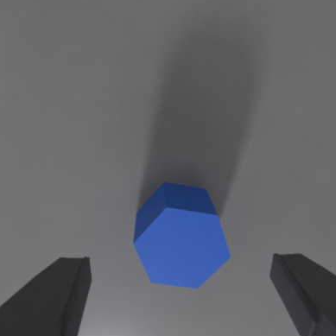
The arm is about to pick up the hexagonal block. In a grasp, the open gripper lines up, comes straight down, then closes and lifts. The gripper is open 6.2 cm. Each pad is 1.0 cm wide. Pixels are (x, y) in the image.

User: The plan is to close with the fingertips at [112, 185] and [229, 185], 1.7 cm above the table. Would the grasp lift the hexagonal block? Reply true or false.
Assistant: false
